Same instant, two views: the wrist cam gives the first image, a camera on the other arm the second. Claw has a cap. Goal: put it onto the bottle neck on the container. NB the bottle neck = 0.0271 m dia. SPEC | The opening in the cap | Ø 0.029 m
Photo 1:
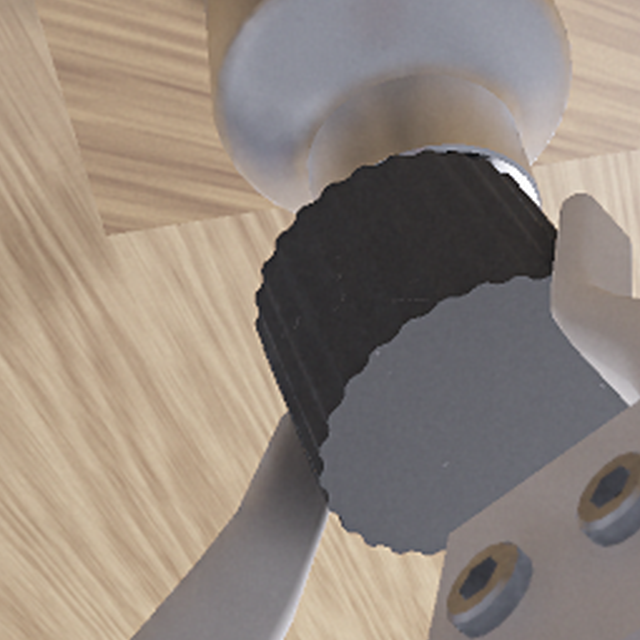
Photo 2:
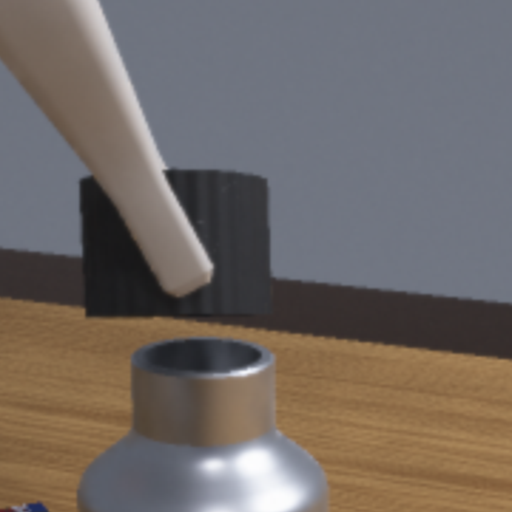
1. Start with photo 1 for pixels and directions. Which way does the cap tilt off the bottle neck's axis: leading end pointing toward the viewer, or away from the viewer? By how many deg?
away, 9°

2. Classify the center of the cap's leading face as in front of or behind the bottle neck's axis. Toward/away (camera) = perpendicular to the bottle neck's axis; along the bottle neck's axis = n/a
in front

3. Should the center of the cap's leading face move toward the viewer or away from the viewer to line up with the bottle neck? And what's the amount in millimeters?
away, 2.2 mm
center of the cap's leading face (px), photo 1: [405, 280]
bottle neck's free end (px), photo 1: [434, 232]
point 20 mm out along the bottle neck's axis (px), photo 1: [467, 361]
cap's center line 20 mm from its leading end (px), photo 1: [471, 391]
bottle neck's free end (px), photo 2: [203, 354]
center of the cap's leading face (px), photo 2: [180, 315]
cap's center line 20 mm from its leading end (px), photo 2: [175, 207]
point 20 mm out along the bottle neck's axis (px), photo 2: [201, 251]
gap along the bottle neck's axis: 8.3 mm
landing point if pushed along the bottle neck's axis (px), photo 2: [181, 358]
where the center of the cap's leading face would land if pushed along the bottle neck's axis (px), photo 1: [394, 229]

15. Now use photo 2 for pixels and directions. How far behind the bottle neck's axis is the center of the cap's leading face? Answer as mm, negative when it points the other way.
-2.8

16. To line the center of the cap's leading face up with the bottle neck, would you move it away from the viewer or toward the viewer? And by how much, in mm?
away, 2.8 mm
